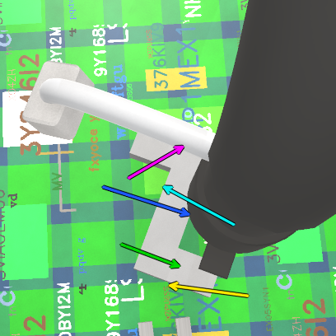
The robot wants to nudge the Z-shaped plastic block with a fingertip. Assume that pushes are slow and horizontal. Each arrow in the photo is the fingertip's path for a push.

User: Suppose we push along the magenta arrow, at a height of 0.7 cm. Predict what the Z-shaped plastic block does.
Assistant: It slides, and turns clockwise by about 25° (seen from above).
